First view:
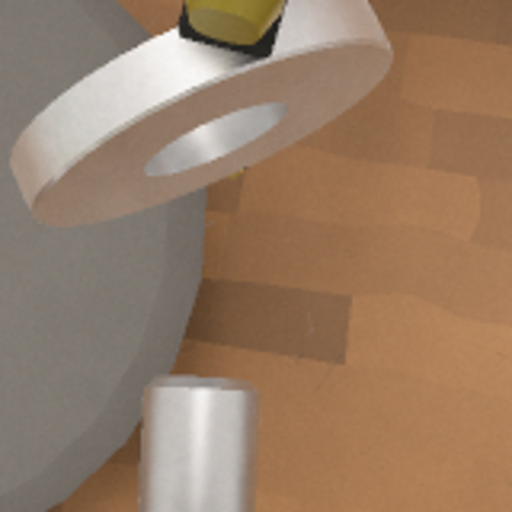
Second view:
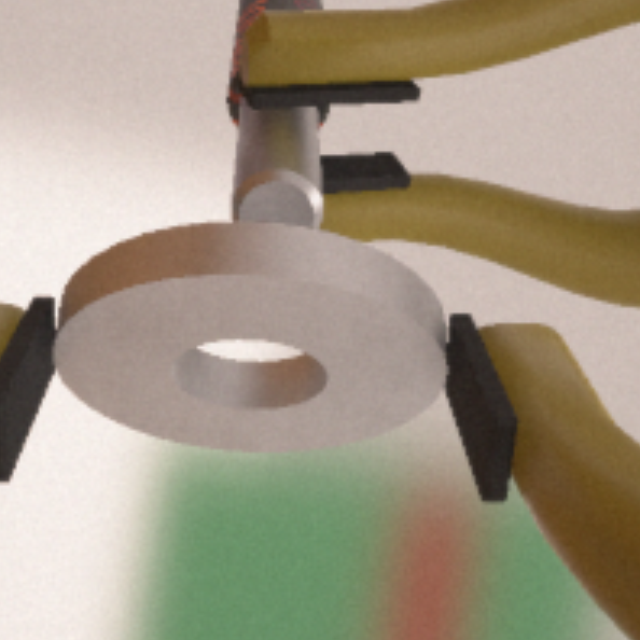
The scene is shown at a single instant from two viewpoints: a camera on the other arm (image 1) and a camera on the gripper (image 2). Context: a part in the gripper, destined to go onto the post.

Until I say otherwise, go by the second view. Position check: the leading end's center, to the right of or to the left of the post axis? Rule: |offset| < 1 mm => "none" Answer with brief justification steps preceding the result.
Leading end at (251, 326), post at (276, 215)
Gap along the axis ≈ 18.8 mm
Pushed straight on, it lands at (256, 214)
Its miss has a component of 19.8 px left
Scale that way ≈ 10.61 px/mm
Offset = 19.8 / 10.61 = 1.9 mm
=> Left
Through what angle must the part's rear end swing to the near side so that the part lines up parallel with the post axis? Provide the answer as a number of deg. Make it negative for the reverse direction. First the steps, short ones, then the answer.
Leading end at (251, 326)
10 mm back along its center line: (246, 441)
If it were straight, that would be at (248, 402)
The difference has a component of 48.0 px to the far side
At about 10.44 px/mm, that's 48.0 / 10.44 = 4.6 mm
Its rear end leans asin(4.6 / 10) = 27° that way, so its leading end points to the near side
=> 27
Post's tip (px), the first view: (203, 379)
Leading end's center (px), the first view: (215, 140)
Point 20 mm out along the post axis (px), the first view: (217, 119)
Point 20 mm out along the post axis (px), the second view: (275, 335)
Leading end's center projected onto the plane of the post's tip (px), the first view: (202, 380)
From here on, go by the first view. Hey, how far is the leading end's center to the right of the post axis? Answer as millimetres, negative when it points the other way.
0.0
